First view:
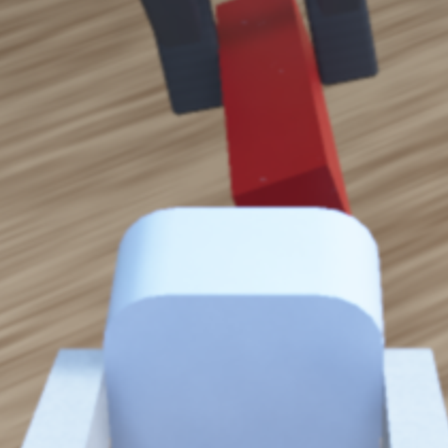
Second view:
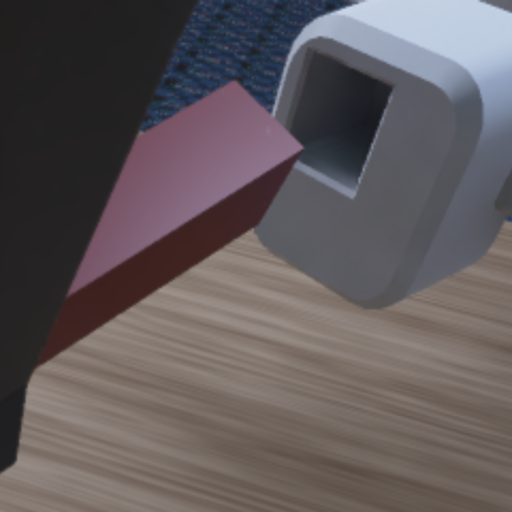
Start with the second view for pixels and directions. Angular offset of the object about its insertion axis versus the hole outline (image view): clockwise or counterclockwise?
clockwise

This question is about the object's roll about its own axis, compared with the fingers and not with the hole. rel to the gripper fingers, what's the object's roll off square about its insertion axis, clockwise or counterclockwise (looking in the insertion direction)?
clockwise

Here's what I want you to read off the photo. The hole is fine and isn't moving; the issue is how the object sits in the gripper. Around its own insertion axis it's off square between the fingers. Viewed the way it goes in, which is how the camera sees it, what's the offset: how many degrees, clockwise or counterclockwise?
8 degrees clockwise

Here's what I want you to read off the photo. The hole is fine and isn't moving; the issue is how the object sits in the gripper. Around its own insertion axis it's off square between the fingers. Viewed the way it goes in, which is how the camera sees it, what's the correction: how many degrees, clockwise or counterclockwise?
8 degrees counterclockwise

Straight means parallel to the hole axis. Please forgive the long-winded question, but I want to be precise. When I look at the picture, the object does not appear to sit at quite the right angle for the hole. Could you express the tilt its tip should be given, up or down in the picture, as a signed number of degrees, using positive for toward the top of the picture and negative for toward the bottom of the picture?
-8°

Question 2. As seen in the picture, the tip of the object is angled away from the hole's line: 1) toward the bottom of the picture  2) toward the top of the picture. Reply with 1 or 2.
2

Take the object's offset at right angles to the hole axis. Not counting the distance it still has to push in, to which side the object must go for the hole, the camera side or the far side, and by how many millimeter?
To the camera side, 2 mm.

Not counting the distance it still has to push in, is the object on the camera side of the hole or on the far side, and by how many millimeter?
On the far side, 2 mm.

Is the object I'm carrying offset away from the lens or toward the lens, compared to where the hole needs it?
It's offset away from the lens.
